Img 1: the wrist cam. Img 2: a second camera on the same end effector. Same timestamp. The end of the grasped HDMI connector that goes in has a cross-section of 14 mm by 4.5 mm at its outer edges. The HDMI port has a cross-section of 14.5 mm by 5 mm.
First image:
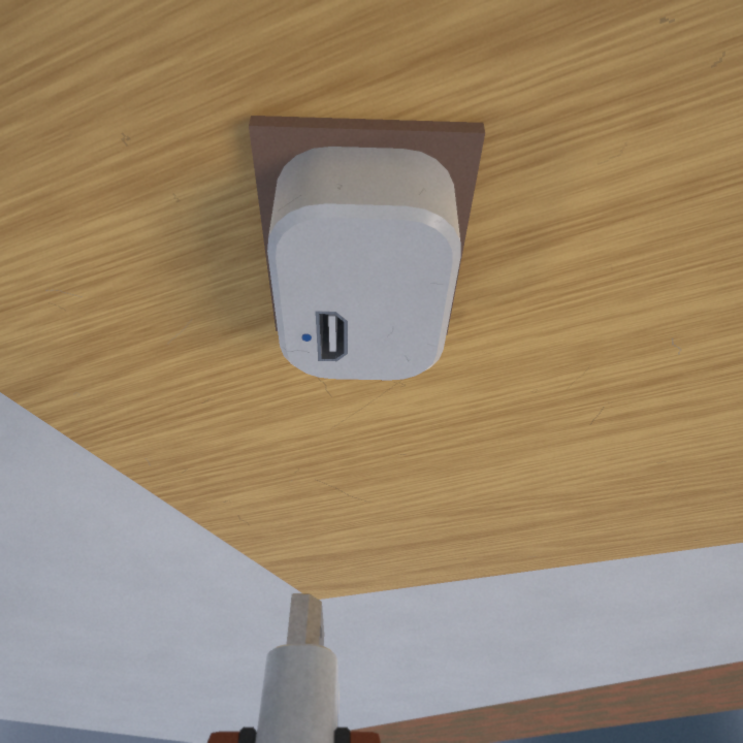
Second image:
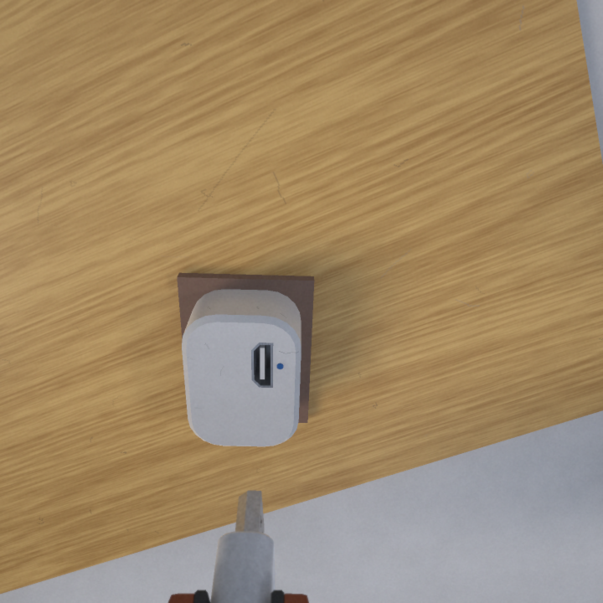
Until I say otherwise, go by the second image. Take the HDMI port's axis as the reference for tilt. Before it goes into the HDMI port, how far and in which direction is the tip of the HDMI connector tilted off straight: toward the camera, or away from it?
13° toward the camera

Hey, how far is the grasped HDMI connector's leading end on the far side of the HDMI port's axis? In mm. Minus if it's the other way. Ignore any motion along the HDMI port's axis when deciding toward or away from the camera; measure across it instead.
-3.4

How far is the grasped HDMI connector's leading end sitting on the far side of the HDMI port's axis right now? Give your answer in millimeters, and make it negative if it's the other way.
-3.4

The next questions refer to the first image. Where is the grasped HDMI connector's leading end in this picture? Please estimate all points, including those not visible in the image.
(309,616)

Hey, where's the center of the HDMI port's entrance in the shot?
(332,337)

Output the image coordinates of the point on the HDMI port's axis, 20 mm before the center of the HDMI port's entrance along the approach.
(327,418)

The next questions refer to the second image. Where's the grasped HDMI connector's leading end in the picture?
(251,508)

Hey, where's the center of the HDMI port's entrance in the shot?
(262,365)

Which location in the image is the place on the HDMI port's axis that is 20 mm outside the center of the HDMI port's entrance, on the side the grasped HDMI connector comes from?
(257,408)

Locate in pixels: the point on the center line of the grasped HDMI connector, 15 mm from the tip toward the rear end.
(245,588)

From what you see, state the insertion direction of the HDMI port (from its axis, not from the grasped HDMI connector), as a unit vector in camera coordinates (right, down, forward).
[0.00, -0.45, 0.89]

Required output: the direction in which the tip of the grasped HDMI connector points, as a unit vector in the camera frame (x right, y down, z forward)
[0.00, -0.64, 0.77]

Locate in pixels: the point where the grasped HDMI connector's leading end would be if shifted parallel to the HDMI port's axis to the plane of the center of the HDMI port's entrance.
(266,356)

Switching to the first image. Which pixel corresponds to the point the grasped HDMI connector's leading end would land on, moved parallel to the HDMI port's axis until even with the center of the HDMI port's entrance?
(326,347)

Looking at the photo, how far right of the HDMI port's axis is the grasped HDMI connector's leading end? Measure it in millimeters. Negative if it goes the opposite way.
-1.2

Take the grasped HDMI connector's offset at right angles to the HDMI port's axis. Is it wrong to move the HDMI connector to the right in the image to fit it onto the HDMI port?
No
